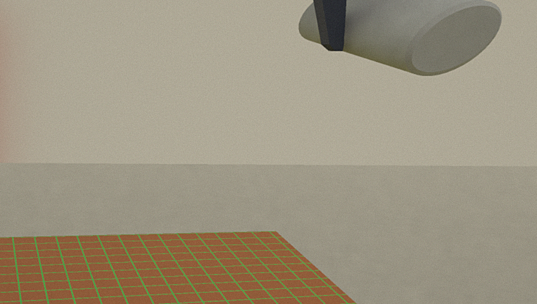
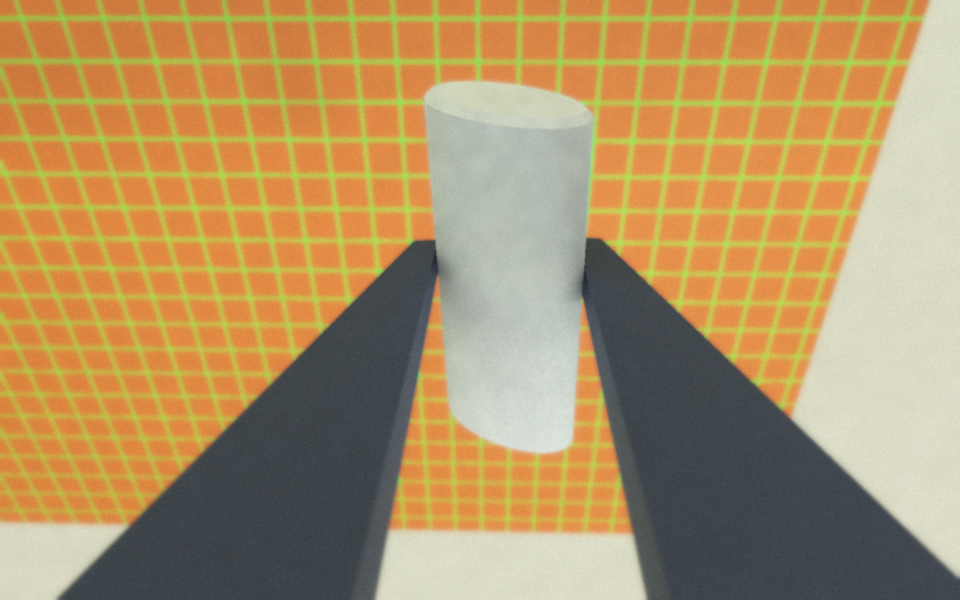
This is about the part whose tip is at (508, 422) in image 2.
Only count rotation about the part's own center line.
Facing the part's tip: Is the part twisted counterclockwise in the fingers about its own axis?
Yes
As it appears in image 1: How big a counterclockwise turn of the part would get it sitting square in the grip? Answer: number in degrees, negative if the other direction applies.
-29.8
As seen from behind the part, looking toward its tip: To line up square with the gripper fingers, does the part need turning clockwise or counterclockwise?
Counterclockwise
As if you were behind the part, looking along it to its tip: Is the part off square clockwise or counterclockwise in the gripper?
Clockwise
